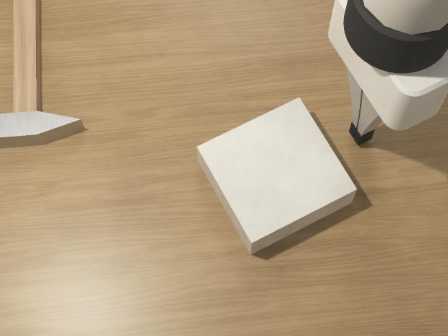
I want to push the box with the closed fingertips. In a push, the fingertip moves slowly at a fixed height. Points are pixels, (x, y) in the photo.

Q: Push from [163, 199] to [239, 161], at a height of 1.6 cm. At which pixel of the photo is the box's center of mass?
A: [275, 175]

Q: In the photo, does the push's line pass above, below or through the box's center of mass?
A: Above it

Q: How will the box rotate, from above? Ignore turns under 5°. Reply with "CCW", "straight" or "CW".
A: CW
